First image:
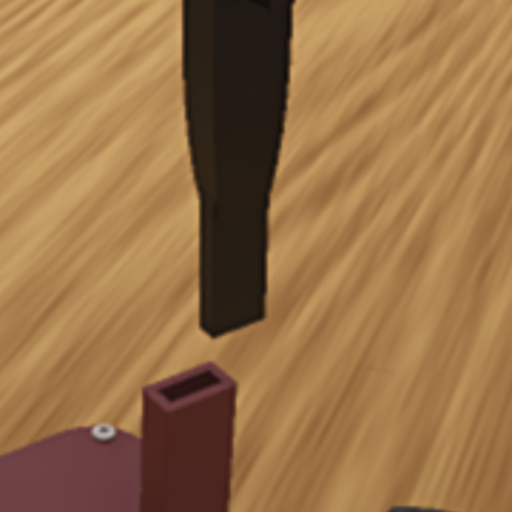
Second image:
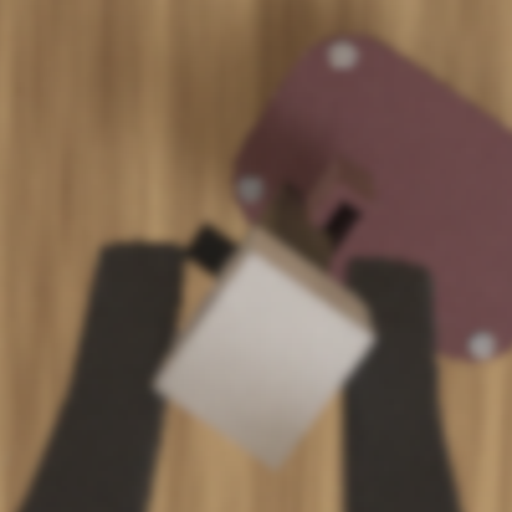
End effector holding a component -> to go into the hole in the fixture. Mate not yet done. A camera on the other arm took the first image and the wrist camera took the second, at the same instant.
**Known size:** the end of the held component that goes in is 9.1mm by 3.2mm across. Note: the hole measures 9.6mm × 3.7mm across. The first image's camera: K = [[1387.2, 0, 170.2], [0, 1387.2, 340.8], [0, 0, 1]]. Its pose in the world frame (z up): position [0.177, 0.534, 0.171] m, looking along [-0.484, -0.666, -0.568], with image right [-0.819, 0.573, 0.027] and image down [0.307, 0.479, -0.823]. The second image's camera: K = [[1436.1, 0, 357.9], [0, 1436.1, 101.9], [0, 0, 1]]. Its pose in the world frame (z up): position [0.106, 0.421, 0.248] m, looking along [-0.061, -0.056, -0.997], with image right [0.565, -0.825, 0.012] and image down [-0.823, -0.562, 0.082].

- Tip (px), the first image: [232, 324]
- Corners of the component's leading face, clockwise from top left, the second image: [285, 181], [304, 195], [264, 249], [245, 236]
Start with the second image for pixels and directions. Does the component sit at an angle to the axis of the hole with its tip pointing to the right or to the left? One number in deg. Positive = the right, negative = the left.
-2
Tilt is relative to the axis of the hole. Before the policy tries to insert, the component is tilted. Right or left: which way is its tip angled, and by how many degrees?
Left, 2 degrees
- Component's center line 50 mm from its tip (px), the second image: [269, 292]
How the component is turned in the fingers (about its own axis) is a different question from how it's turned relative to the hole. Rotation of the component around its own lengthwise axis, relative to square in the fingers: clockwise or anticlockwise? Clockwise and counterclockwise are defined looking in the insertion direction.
Clockwise
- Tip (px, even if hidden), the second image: [274, 215]
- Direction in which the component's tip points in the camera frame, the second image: [-0.05, -0.07, 1.00]
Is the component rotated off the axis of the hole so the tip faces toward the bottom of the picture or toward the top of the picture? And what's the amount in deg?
Down, 1°
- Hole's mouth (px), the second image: [333, 233]
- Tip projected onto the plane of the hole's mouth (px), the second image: [280, 197]
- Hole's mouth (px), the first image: [190, 385]
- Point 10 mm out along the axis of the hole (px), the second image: [333, 246]
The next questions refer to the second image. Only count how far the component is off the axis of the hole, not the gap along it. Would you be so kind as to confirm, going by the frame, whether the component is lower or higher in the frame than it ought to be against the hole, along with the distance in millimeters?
Higher, 5.2 mm
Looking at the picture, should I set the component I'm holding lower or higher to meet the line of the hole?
lower
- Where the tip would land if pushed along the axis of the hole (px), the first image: [226, 417]
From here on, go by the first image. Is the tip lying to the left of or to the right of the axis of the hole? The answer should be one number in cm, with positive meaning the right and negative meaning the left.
+0.56
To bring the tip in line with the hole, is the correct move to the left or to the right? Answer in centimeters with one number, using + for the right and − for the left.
-0.56
